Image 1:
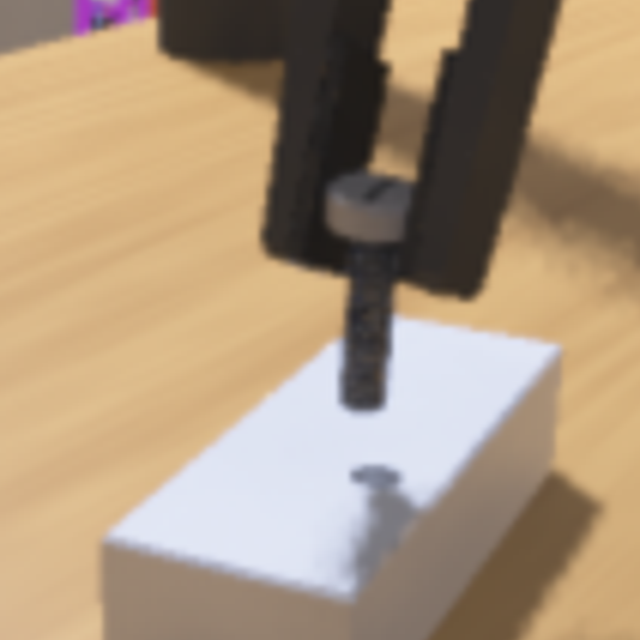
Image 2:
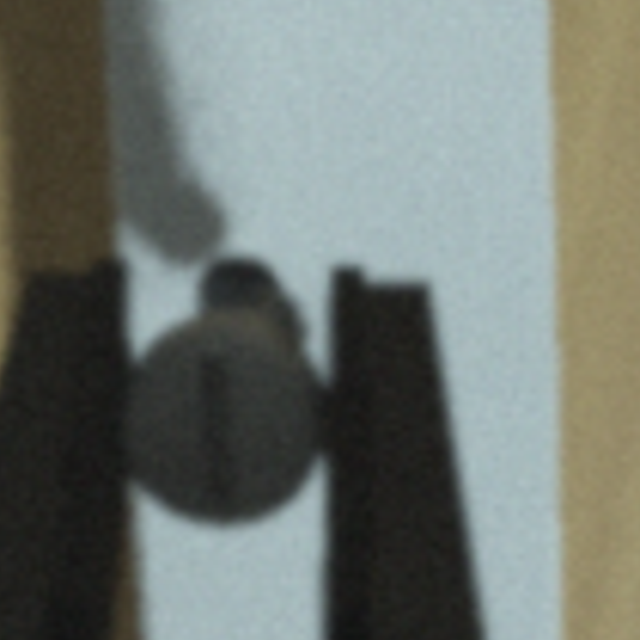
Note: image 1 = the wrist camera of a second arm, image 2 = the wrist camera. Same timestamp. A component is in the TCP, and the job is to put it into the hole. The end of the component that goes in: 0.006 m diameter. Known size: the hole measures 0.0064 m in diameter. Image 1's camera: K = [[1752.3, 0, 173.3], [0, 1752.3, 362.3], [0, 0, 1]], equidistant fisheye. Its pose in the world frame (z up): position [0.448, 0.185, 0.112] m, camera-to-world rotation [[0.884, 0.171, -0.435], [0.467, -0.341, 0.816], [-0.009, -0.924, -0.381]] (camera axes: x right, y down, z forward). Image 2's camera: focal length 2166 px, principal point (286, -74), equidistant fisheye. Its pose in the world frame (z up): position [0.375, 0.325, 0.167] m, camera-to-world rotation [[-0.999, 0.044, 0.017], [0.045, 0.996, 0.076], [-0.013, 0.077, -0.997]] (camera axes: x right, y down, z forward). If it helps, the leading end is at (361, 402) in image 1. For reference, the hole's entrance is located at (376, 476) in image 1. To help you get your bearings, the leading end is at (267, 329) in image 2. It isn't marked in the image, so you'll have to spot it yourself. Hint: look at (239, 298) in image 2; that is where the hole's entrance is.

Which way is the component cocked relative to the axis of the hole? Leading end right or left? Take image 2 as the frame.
right
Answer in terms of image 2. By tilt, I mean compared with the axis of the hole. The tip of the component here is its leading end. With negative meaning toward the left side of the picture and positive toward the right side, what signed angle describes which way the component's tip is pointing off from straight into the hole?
+4°
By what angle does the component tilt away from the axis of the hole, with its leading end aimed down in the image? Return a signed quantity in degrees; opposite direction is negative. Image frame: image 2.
+4
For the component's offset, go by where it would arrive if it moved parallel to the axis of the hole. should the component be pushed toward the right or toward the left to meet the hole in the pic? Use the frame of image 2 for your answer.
toward the left
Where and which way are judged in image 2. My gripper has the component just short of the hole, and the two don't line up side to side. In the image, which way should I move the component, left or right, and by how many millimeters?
Left, 2.2 mm
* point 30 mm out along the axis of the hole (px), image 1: (385, 238)
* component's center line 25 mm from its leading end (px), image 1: (377, 206)
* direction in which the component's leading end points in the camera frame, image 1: [-0.02, 0.88, 0.47]
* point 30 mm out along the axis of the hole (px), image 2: (220, 429)
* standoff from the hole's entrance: 9.3 mm
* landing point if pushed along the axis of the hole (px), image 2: (270, 295)
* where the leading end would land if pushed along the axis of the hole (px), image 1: (359, 473)
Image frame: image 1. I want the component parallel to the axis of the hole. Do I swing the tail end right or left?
left
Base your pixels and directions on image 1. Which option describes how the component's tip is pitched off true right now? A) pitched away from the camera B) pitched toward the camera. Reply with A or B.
A
